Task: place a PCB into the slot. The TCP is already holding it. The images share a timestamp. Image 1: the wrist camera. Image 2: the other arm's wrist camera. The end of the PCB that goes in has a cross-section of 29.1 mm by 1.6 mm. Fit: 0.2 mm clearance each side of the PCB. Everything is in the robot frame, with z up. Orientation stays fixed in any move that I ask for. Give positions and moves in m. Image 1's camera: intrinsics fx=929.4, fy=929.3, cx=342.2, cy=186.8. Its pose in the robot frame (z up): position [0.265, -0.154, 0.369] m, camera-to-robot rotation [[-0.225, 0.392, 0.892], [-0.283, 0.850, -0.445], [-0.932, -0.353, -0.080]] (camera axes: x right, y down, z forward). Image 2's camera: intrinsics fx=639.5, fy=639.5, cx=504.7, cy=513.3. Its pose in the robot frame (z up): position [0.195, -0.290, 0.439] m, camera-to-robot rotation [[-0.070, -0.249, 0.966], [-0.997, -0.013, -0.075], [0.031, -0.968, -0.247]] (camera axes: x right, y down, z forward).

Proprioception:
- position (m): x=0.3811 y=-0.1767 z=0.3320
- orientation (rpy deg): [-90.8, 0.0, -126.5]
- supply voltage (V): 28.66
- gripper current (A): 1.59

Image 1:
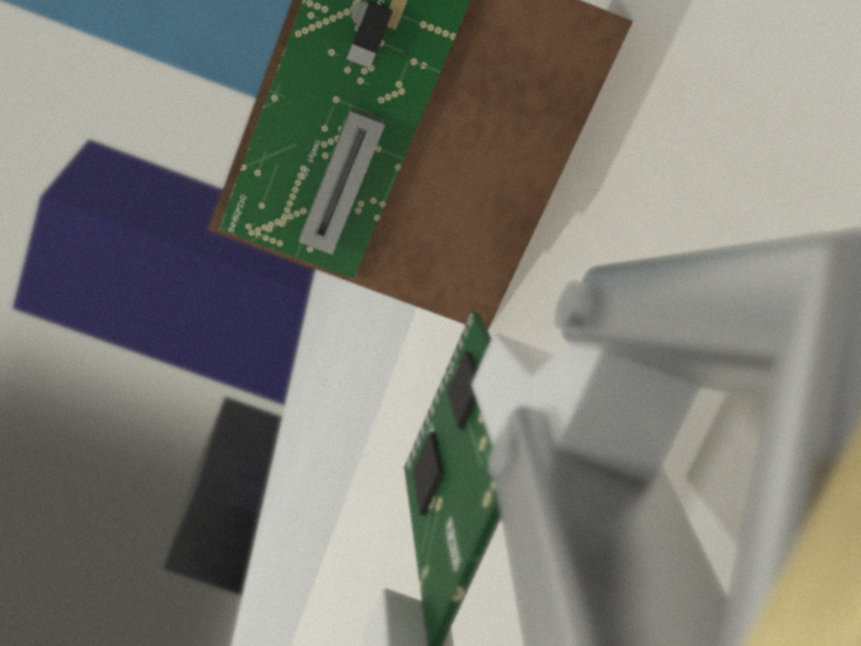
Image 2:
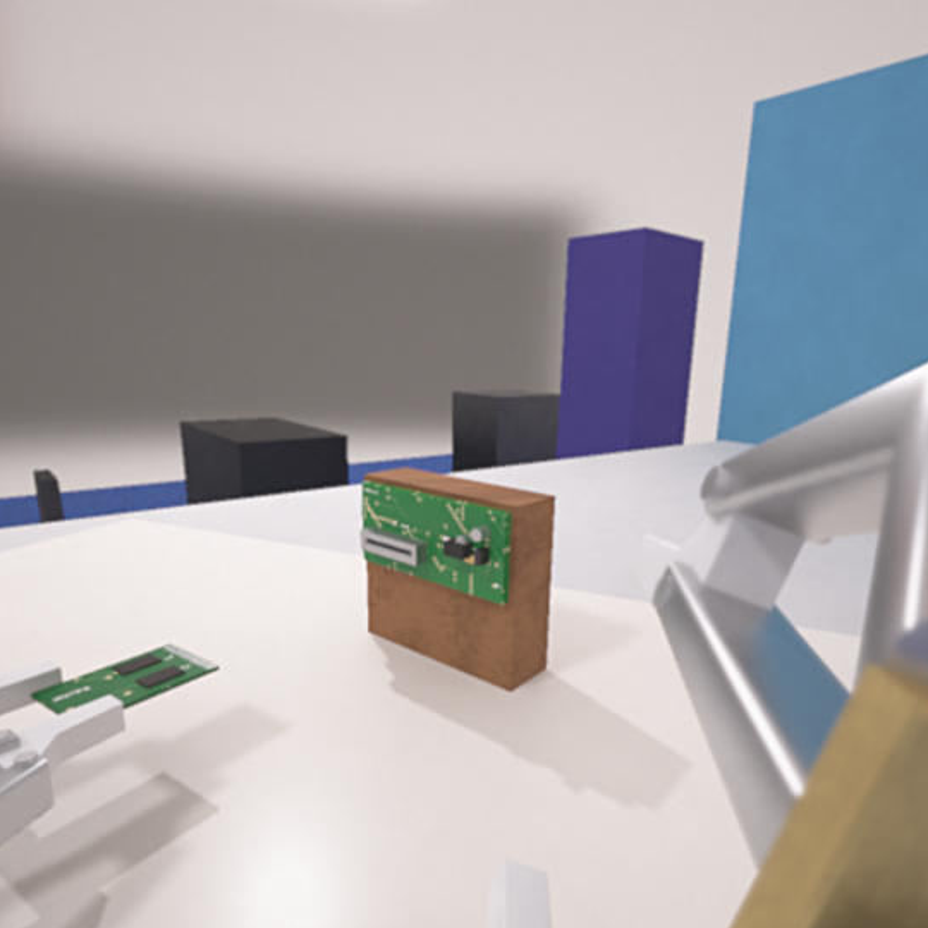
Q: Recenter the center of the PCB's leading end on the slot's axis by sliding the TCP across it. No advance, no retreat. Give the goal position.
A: x=0.3791 y=-0.1790 z=0.3528

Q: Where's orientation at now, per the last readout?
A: [-90.8, 0.0, -126.5]

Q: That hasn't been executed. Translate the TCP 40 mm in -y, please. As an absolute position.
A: x=0.3811 y=-0.2167 z=0.3320
